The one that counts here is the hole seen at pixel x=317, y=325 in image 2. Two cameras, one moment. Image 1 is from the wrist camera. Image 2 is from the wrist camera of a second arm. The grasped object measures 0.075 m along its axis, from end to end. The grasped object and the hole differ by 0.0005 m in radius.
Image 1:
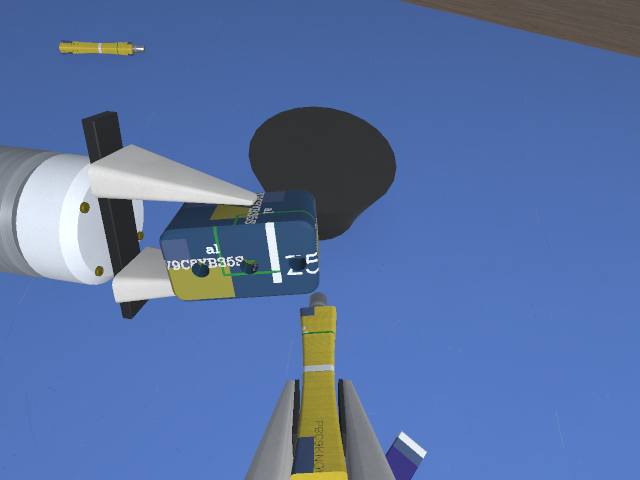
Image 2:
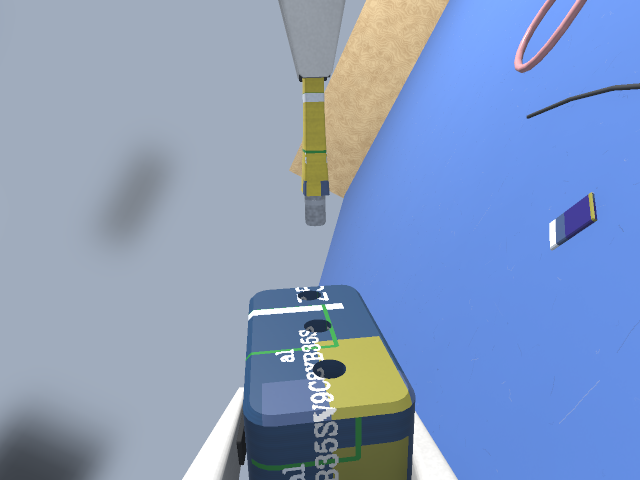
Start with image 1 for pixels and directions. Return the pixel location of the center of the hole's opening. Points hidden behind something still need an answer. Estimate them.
(248, 266)
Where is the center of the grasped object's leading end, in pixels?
(318, 298)
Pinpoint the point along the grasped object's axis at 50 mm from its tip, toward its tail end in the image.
(318, 400)
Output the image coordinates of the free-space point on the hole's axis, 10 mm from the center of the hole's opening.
(245, 279)
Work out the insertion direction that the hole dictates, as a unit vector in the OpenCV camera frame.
[-0.01, -0.46, 0.89]
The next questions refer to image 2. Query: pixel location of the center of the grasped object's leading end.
(315, 223)
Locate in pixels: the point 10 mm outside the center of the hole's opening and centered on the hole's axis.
(316, 293)
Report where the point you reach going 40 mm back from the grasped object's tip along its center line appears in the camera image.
(313, 98)
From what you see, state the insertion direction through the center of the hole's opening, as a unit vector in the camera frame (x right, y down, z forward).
[0.02, 0.96, 0.28]
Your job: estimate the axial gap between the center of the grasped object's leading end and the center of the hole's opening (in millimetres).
22.0 mm
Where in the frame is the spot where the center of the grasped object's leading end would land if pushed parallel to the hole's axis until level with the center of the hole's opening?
(317, 284)
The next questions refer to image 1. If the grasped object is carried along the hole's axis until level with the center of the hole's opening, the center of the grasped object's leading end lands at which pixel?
(317, 269)
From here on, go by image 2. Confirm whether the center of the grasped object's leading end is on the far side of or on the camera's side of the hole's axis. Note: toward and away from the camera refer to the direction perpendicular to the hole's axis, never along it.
far side
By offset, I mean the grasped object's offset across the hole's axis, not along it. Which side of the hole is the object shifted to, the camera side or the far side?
The far side, 30.3 mm.
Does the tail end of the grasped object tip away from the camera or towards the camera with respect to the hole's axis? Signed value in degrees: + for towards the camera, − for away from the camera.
0
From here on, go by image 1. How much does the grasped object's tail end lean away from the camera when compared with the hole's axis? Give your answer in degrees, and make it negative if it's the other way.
0
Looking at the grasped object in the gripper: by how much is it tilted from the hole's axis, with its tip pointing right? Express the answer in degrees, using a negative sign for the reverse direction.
0
